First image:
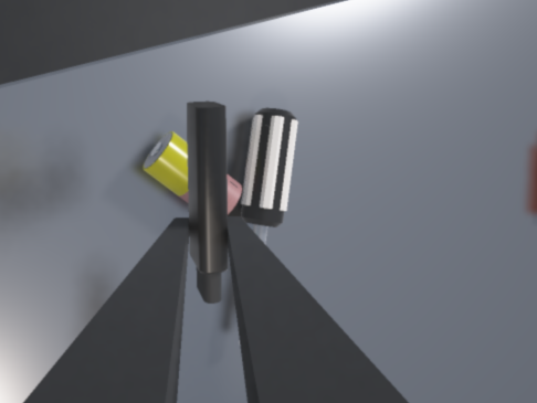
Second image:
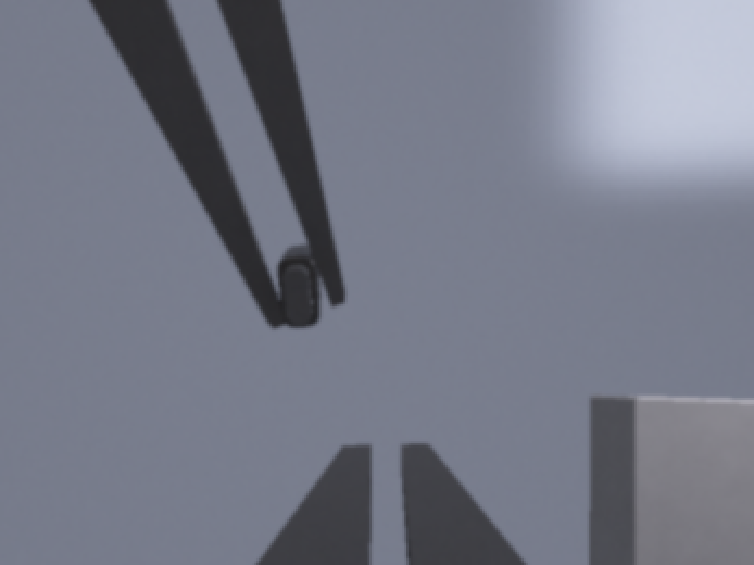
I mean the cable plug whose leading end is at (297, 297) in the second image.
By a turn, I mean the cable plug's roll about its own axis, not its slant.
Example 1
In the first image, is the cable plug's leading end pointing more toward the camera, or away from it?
away
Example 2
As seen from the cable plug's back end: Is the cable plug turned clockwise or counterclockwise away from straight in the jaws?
counterclockwise
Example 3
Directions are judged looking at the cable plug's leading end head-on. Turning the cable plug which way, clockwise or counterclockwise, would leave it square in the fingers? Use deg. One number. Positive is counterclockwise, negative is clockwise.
14
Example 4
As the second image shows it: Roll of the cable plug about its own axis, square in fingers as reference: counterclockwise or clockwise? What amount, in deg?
clockwise, 14 deg
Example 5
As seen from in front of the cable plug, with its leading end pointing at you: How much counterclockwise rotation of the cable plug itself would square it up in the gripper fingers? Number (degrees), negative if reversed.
14
